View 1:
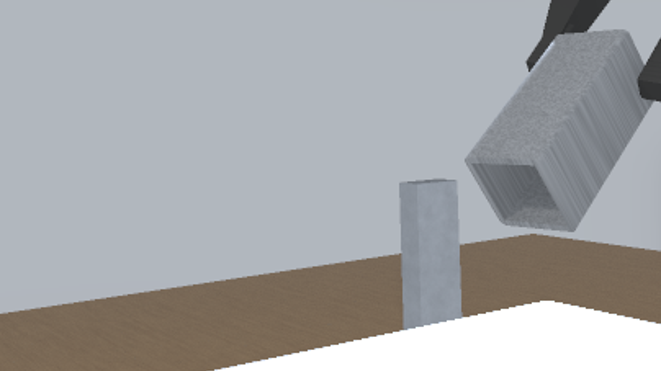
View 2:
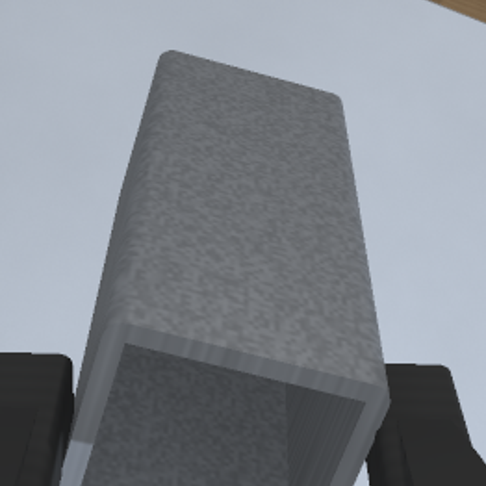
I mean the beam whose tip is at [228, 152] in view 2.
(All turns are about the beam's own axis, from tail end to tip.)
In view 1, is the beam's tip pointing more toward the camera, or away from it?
Toward
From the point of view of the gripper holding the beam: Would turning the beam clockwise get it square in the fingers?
No
